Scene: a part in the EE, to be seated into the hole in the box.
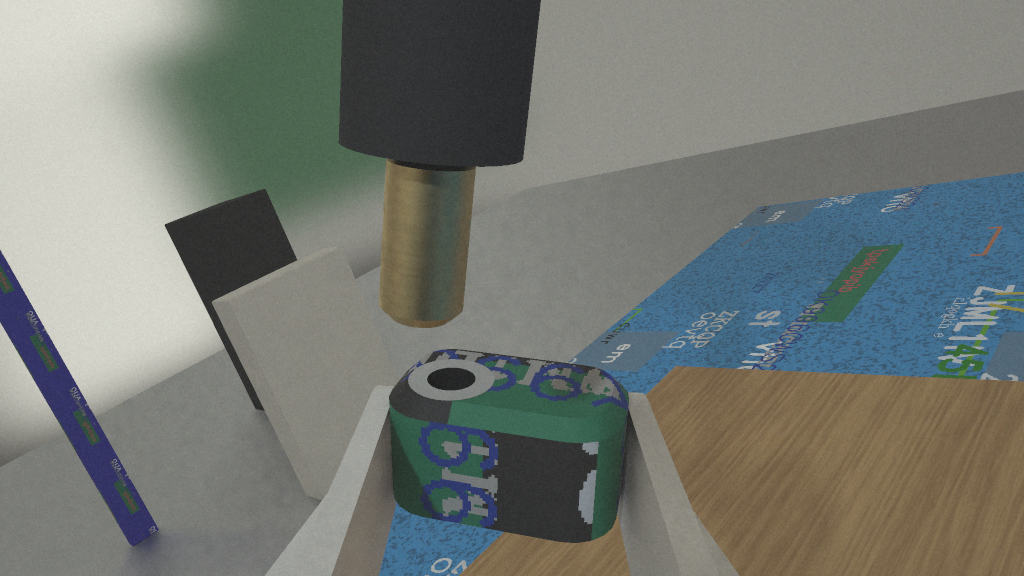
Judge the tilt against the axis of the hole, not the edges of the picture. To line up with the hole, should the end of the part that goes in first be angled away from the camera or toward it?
away
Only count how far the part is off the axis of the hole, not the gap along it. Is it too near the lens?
Yes
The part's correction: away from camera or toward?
Away from the camera.
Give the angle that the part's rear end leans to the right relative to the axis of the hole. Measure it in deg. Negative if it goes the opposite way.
5
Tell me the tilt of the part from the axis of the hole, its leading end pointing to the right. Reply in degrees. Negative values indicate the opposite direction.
-5
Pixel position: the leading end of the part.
(420, 316)
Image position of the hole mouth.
(451, 378)
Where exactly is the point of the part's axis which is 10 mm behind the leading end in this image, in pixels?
(431, 165)
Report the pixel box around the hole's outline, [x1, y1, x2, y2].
[427, 367, 475, 390]
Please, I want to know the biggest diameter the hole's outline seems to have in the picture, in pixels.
48
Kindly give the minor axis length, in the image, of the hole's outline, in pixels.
23
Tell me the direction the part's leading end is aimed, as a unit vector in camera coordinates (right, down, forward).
[-0.11, 0.94, 0.32]
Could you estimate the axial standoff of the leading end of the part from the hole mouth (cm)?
2.47
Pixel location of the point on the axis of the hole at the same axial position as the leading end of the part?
(449, 185)
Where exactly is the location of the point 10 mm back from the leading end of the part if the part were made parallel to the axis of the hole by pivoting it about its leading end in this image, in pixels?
(416, 165)
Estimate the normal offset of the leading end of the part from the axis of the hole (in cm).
3.72
